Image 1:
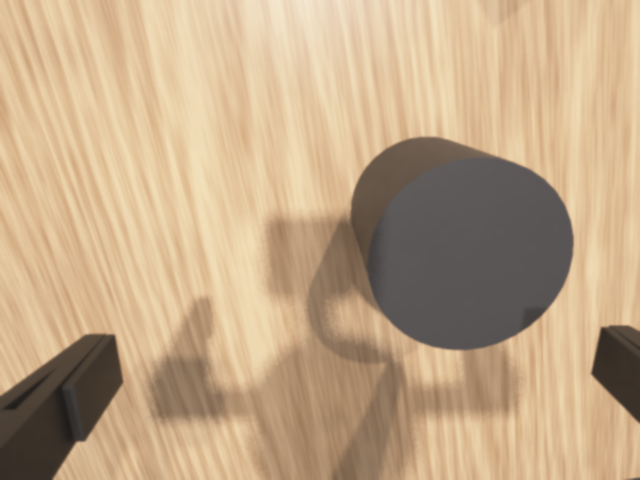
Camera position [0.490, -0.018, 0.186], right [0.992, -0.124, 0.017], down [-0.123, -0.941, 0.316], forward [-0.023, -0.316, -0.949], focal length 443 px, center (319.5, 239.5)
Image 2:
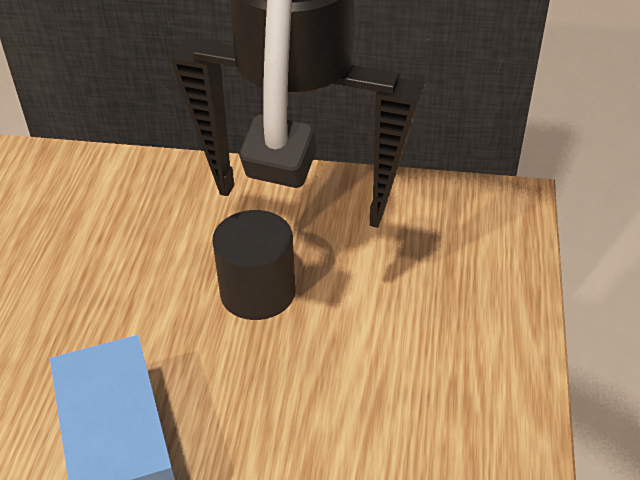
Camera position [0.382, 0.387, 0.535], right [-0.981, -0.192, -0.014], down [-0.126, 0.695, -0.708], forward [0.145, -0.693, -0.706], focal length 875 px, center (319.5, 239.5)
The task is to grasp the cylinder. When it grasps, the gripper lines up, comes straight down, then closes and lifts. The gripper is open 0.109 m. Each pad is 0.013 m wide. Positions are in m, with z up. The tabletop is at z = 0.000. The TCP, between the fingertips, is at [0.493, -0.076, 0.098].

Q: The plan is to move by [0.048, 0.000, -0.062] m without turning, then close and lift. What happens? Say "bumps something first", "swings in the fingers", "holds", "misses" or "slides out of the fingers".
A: holds

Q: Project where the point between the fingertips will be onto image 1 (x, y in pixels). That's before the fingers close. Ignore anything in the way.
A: [474, 243]

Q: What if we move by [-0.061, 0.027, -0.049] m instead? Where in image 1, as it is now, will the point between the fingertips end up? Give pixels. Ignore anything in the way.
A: [145, 217]

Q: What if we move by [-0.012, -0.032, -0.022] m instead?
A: [323, 409]
